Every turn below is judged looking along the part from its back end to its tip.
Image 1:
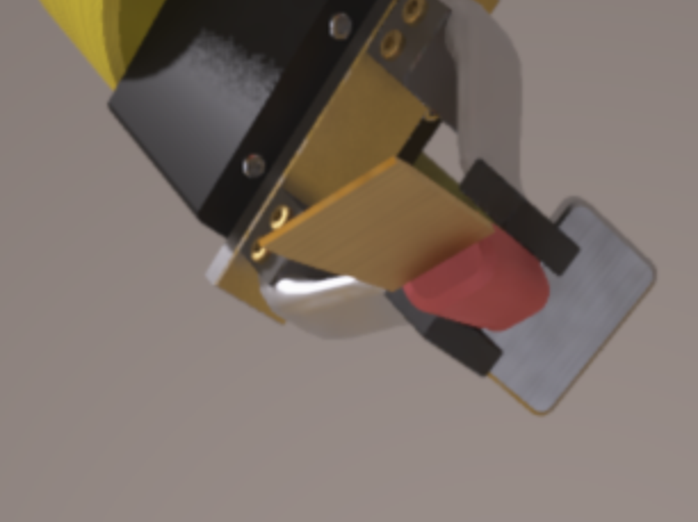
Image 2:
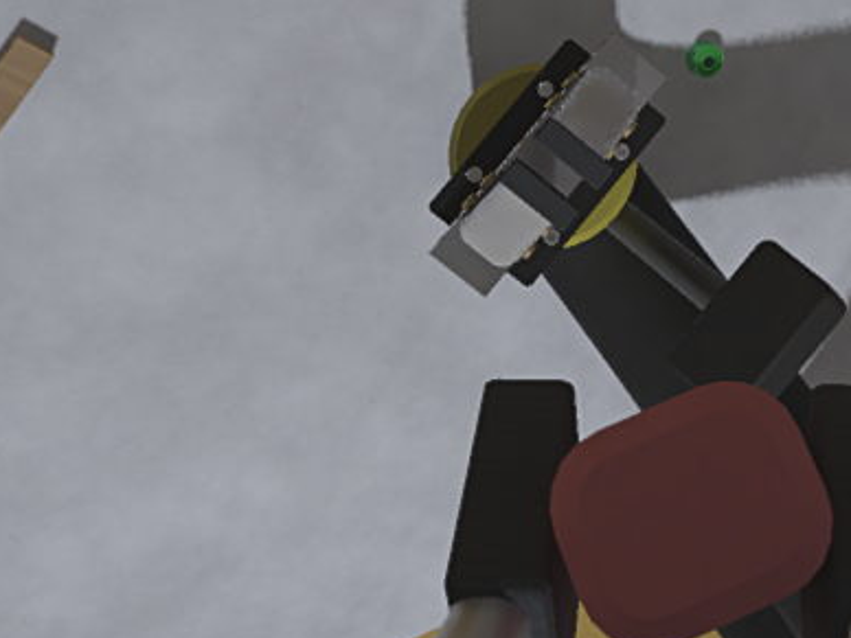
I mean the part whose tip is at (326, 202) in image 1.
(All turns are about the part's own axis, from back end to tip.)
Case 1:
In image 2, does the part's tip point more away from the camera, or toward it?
Away
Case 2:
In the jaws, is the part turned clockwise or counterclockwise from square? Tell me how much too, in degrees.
24 deg counterclockwise
